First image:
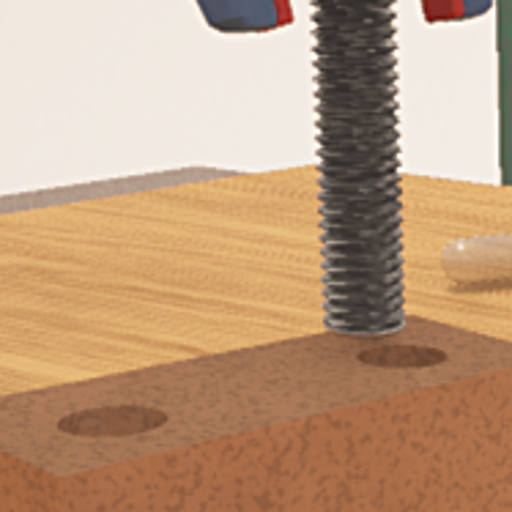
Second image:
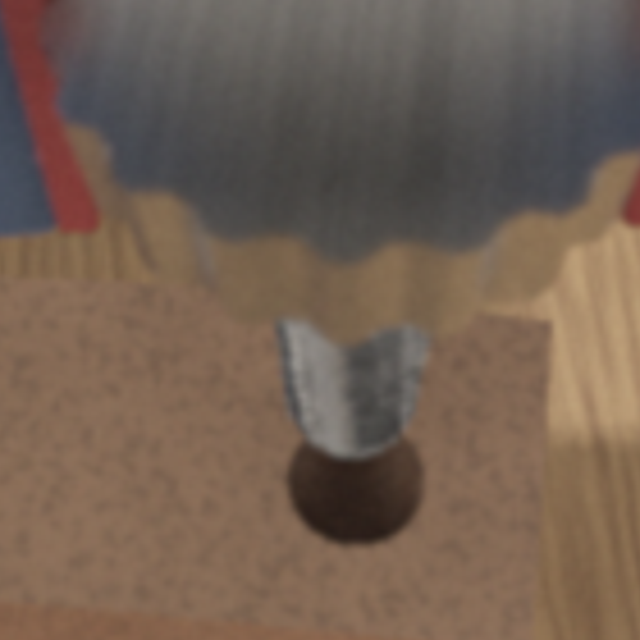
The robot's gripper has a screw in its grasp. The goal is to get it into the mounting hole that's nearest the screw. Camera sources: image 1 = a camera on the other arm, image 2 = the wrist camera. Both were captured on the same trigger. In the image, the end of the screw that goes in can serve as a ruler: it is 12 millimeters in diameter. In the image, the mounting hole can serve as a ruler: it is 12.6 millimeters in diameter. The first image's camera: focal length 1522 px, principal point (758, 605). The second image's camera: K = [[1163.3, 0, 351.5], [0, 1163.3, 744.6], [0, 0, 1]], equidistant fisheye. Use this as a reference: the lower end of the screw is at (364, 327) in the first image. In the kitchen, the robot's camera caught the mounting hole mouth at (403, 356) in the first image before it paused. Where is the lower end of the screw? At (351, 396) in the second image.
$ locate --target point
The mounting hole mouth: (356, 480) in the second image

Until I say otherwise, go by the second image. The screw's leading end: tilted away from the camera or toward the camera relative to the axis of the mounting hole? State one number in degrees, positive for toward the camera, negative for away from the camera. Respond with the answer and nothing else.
-3
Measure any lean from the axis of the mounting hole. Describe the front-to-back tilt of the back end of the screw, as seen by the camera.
Leaning toward the camera
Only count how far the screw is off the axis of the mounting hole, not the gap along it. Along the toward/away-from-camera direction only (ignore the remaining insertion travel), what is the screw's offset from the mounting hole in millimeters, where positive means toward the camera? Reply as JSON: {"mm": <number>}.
{"mm": -6.9}
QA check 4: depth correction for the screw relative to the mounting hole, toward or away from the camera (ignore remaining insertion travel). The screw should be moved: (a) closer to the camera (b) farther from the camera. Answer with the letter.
a
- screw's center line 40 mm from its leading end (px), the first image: (354, 32)
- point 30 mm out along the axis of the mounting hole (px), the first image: (392, 138)
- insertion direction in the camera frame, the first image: [-0.05, 0.91, 0.41]
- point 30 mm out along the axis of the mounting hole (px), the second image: (366, 343)
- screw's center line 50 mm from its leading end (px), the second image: (360, 75)
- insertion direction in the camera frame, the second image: [-0.02, 0.08, 1.00]
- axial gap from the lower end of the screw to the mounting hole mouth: 3.1 mm
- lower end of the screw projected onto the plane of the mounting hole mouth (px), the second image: (351, 408)
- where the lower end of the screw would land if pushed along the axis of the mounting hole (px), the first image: (365, 348)
